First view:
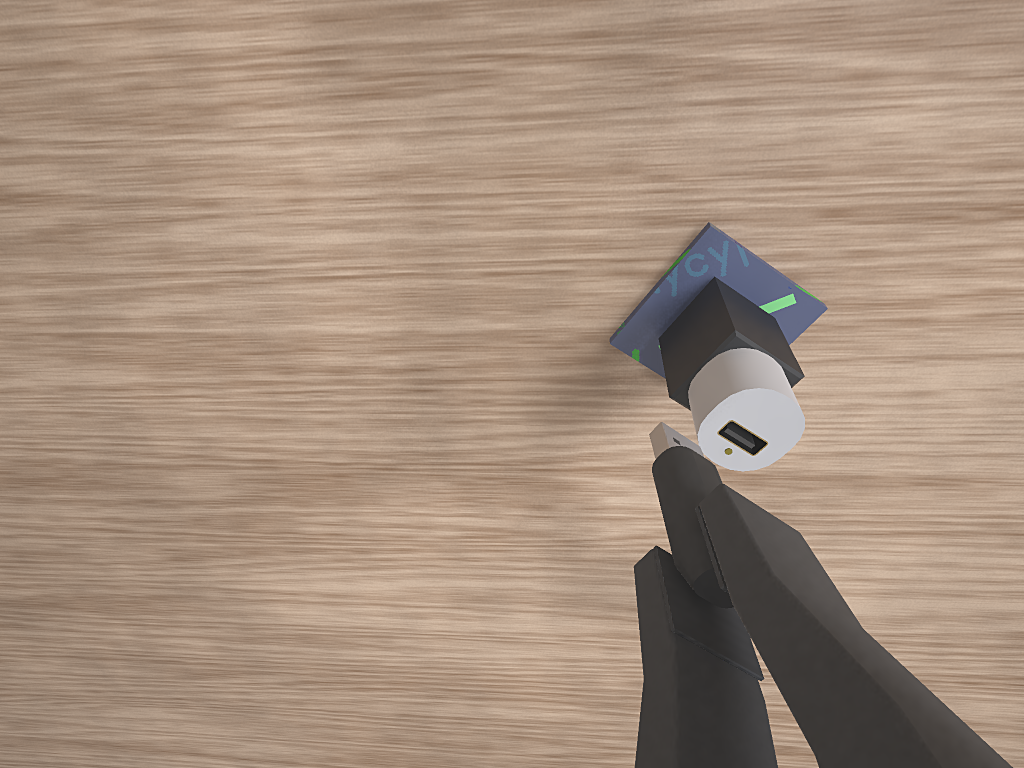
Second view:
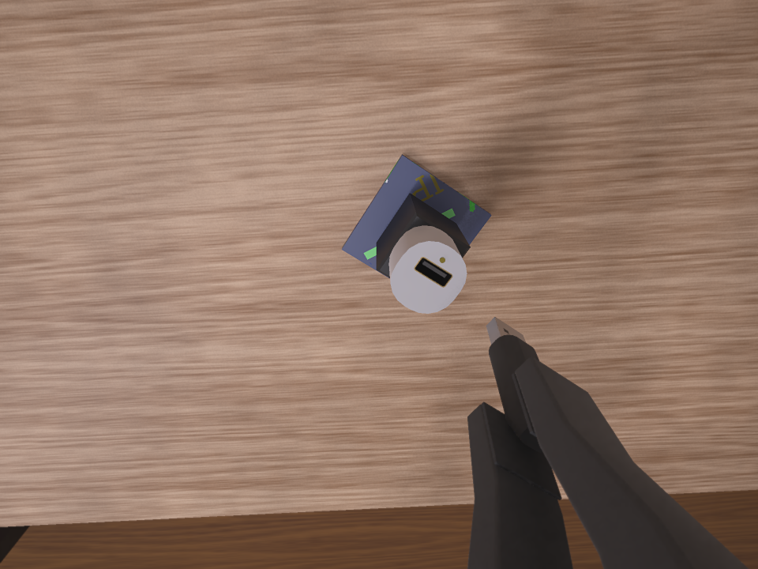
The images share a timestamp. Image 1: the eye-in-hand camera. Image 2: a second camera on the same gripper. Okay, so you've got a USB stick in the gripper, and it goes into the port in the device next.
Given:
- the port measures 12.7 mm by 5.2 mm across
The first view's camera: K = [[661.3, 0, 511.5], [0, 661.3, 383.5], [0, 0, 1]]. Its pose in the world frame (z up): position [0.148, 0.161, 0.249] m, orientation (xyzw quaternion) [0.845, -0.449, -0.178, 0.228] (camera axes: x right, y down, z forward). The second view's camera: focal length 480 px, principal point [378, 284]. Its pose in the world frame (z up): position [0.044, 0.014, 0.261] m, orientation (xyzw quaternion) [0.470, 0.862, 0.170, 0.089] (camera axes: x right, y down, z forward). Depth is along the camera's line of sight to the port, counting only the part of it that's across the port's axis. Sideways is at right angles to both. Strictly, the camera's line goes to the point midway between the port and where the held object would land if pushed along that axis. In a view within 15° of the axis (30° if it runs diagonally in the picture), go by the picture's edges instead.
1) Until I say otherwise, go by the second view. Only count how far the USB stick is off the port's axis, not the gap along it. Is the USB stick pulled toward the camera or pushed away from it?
pushed
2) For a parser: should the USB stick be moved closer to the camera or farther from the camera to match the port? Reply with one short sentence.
It should be moved closer to the camera.
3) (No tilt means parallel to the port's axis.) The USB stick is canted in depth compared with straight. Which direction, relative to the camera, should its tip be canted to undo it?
Away from the camera
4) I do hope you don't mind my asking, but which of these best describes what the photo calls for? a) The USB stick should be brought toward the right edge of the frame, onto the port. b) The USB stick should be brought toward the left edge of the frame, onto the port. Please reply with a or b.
b
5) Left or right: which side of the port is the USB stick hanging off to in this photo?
right
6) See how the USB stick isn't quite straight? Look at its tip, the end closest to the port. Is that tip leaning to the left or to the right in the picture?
Right
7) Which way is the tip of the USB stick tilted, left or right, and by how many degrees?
Right, 5 degrees
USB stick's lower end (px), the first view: [674, 440]
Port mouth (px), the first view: [742, 438]
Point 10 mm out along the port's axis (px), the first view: [750, 462]
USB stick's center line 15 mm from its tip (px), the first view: [686, 478]
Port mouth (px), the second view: [433, 272]
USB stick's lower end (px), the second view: [504, 330]
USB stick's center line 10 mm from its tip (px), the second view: [510, 348]
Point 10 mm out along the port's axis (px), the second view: [436, 283]
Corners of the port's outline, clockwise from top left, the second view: [422, 257], [452, 275], [443, 287], [414, 268]
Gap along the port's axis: 19.2 mm
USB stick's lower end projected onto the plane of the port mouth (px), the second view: [491, 305]
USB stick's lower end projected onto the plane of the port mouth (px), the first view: [666, 394]
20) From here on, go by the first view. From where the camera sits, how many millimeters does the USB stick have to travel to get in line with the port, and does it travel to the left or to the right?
15.9 mm, to the right
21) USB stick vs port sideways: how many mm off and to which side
15.9 mm, left
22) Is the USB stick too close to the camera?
Yes.
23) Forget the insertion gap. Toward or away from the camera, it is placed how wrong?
Too much toward the camera
